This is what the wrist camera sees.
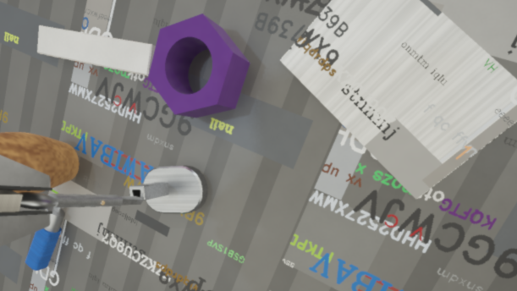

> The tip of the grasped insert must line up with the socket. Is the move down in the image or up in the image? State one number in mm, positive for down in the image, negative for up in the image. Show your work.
Leading end at (138, 200), socket at (136, 193)
Gap along the axis ≈ 1.4 mm
Pushed straight in, it lands at (140, 200)
Its miss has a component of 7.6 px down in the image
Scale that way ≈ 2.09 px/mm
Offset = 7.6 / 2.09 = 3.6 mm
So: -3.6

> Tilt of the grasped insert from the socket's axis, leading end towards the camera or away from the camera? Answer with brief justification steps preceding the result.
If it were straight, the grasped insert would be seen about 40° from end-on
It's seen about 37° from end-on
Its rear end leans 40 - 37 = 3° towards the camera, so its leading end points away from the camera
So: Away

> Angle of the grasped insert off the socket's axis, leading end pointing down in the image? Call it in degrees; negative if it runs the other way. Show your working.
Leading end at (138, 200)
50 mm back along its center line: (46, 200)
If it were straight, that would be at (42, 221)
The difference has a component of 20.1 px up in the image
At about 2.96 px/mm, that's 20.1 / 2.96 = 6.8 mm
Its rear end leans asin(6.8 / 50) = 8° that way, so its leading end points down in the image
So: 8

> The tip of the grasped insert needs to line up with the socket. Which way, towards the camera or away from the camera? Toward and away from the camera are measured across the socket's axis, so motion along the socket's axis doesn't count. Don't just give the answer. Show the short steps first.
Leading end at (138, 200), socket at (136, 193)
Gap along the axis ≈ 1.4 mm
Pushed straight in, it lands at (140, 200)
Its miss has a component of 2.6 px towards the camera
Scale that way ≈ 1.68 px/mm
Offset = 2.6 / 1.68 = 1.5 mm
So: Away

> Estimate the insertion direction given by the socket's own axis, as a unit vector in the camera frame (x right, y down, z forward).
[0.37, -0.14, 0.92]

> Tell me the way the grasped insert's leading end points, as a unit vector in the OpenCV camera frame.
[0.33, 0.00, 0.94]

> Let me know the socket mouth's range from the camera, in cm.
17.3 cm

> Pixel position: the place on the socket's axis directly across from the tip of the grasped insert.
(134, 193)
